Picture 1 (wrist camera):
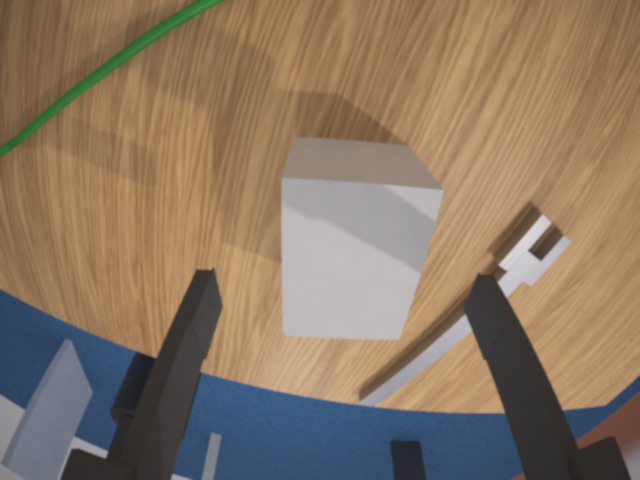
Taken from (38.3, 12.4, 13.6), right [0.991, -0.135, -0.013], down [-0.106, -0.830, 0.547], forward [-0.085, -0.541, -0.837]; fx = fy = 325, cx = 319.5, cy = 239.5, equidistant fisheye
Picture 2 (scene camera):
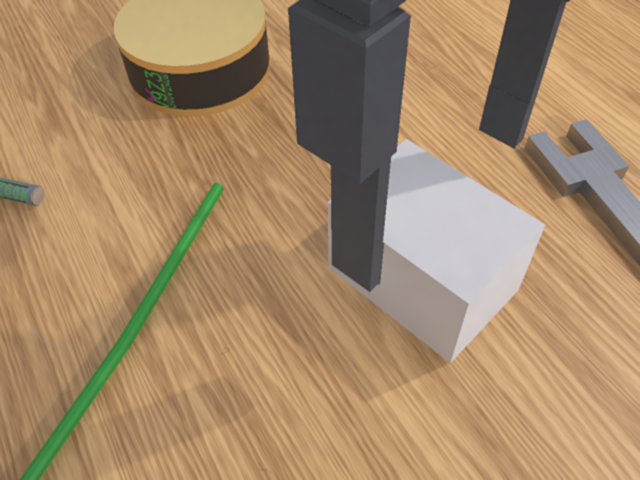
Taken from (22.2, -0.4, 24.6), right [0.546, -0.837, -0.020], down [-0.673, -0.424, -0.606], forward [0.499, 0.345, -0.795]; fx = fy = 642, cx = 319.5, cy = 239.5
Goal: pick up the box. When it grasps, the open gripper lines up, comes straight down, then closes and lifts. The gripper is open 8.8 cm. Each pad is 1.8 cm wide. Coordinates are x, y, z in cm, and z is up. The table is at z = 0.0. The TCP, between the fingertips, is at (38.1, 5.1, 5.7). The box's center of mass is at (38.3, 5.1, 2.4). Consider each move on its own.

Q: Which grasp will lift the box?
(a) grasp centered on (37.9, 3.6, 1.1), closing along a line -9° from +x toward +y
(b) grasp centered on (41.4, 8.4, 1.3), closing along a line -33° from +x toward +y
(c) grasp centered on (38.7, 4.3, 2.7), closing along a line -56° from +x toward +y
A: (a)

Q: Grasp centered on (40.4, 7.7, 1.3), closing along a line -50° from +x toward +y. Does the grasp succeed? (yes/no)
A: no

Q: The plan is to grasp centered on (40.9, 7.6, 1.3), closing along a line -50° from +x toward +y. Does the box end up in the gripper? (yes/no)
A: no

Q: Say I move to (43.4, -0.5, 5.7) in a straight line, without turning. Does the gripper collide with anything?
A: No

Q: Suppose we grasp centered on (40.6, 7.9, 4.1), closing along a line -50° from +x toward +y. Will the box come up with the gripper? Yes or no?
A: No

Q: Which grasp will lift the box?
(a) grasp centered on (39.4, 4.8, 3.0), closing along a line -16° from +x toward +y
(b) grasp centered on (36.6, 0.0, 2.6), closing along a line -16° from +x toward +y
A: (a)

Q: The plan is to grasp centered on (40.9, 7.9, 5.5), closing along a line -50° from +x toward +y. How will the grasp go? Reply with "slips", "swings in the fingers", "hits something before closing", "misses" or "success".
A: misses
